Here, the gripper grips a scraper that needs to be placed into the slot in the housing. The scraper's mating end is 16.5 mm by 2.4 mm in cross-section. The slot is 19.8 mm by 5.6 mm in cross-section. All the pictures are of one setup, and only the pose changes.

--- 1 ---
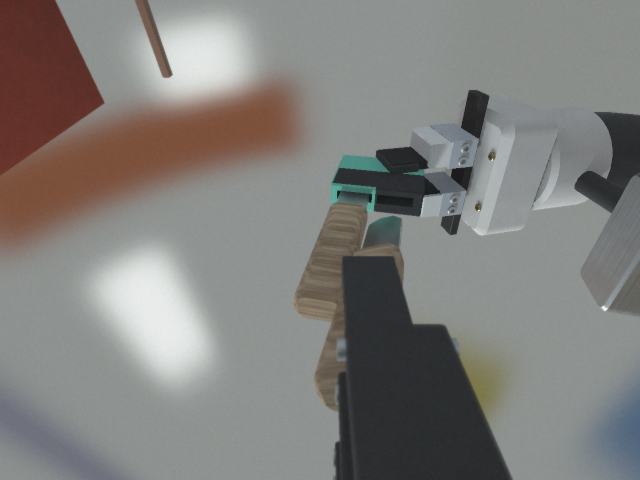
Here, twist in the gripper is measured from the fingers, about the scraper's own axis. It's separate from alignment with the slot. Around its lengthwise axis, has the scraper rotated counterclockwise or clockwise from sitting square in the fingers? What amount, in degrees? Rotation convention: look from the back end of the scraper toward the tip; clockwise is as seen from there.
20° counterclockwise
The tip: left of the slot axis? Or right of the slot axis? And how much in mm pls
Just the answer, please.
2.9 mm left
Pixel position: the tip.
[386, 218]
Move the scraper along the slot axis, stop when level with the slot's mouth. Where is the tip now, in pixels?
[389, 200]
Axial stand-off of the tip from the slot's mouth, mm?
19.2 mm

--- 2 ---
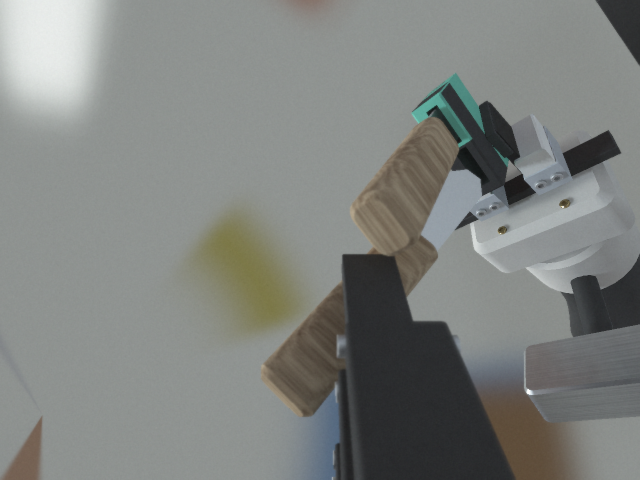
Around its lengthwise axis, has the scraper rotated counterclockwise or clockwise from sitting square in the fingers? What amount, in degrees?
25° clockwise
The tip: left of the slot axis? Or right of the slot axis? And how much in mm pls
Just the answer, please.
1.3 mm right
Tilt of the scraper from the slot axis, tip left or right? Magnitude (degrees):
14° right
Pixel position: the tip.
[472, 175]
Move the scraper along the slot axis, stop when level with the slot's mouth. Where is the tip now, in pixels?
[476, 164]
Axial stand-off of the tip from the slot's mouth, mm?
12.5 mm

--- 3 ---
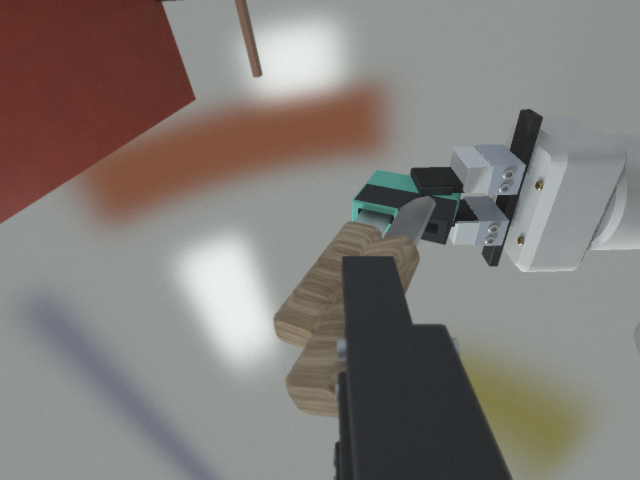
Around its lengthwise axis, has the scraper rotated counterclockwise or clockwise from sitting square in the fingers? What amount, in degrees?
28° counterclockwise
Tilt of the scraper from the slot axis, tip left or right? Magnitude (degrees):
0°
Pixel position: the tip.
[421, 198]
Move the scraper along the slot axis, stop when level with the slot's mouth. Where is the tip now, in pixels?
[422, 196]
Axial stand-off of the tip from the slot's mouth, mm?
1.6 mm

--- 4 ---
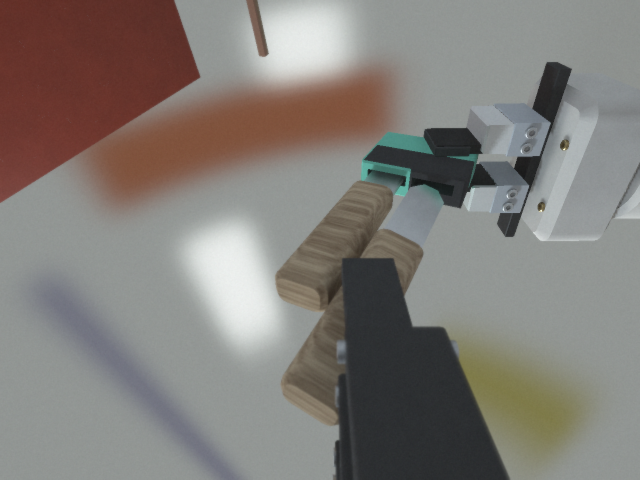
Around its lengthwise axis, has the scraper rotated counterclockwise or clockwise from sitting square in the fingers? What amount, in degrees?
15° clockwise
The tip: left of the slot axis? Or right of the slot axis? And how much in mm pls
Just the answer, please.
0.1 mm left
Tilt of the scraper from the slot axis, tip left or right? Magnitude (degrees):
1° right
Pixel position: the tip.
[430, 188]
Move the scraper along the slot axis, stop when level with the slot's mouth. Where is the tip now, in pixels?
[431, 186]
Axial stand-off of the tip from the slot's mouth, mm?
2.3 mm

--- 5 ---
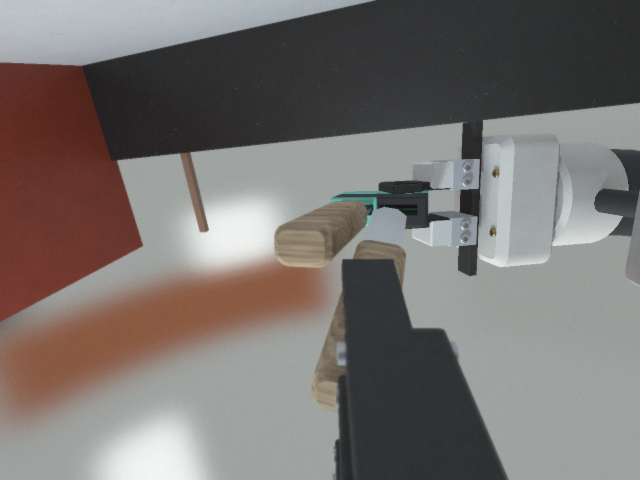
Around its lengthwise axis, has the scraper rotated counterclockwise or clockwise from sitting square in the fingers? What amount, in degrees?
2° clockwise
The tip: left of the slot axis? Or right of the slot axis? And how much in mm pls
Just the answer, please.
3.0 mm left
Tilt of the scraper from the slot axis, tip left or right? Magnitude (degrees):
1° left
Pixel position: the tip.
[390, 209]
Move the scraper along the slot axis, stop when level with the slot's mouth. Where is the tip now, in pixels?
[392, 207]
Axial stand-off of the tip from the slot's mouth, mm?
Unclear from nearly end-on: about 0 to 11 mm. A look from the side would help.

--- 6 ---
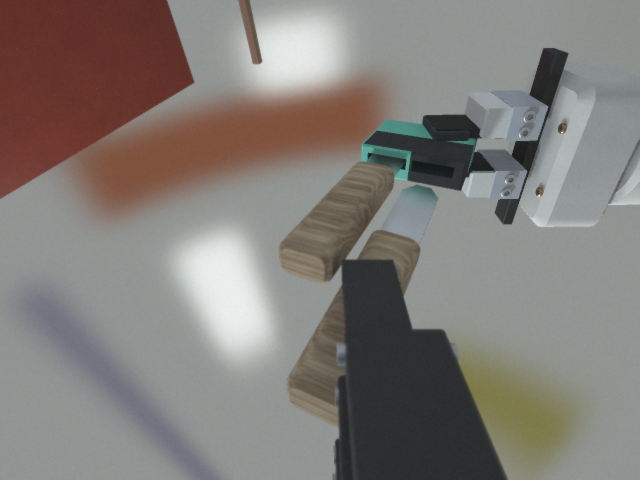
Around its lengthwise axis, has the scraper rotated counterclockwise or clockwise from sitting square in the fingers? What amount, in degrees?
4° clockwise
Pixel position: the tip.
[423, 187]
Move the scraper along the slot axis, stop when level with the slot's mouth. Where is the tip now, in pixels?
[427, 181]
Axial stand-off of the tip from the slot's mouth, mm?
7.0 mm

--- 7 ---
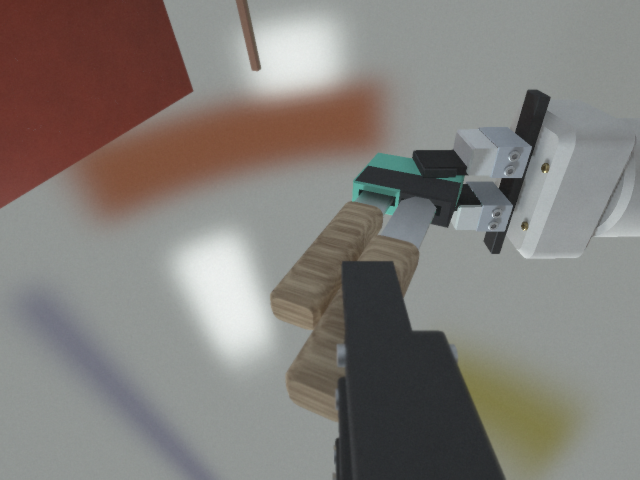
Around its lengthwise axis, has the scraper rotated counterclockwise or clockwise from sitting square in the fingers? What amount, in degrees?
0°
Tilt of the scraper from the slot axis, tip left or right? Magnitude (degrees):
0°
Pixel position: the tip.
[422, 198]
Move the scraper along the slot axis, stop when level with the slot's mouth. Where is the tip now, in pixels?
[422, 197]
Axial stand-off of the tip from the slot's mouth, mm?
1.6 mm

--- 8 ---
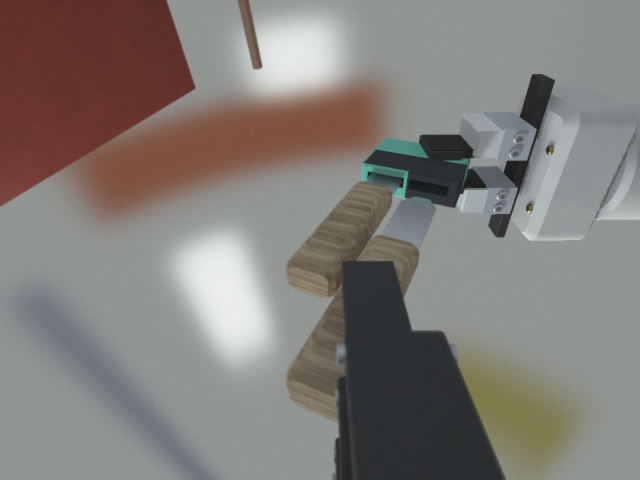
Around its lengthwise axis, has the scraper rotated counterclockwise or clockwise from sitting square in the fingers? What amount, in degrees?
0°
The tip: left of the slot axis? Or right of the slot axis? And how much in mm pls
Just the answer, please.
0.0 mm
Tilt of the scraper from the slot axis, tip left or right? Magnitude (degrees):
0°
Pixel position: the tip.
[422, 198]
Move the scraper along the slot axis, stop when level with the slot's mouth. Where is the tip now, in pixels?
[427, 187]
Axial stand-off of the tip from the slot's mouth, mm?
12.7 mm
